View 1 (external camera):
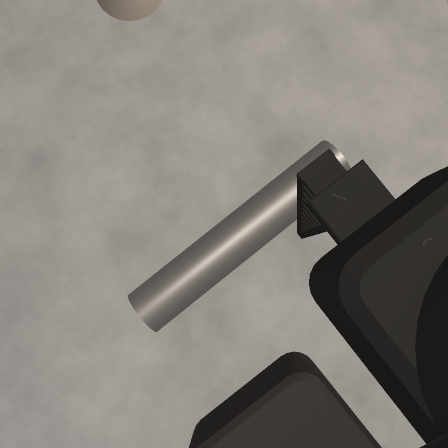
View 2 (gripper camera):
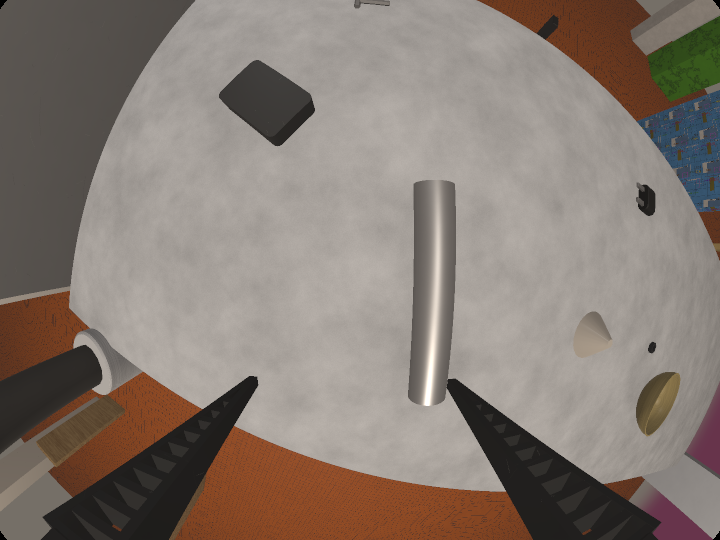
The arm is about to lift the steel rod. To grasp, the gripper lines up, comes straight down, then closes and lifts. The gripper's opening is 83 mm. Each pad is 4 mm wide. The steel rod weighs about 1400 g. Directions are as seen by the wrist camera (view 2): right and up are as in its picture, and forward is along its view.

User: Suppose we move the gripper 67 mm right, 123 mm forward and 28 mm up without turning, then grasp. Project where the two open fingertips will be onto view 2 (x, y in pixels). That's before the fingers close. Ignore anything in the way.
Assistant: (386, 294) and (477, 294)

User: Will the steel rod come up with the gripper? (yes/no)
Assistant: yes

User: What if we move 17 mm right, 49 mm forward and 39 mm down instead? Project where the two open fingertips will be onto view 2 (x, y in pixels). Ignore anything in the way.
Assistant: (315, 408) and (444, 406)

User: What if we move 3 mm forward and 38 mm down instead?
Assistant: (269, 446) and (437, 447)

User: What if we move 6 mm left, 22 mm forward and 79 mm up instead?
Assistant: (259, 209) and (424, 210)

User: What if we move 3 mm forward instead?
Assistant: (259, 379) and (445, 381)

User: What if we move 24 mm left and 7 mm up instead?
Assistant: (209, 361) and (394, 372)

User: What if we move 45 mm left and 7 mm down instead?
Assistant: (178, 381) and (344, 400)

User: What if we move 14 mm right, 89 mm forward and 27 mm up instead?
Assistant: (318, 299) and (431, 300)

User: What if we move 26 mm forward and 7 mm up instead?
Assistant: (273, 349) and (433, 351)
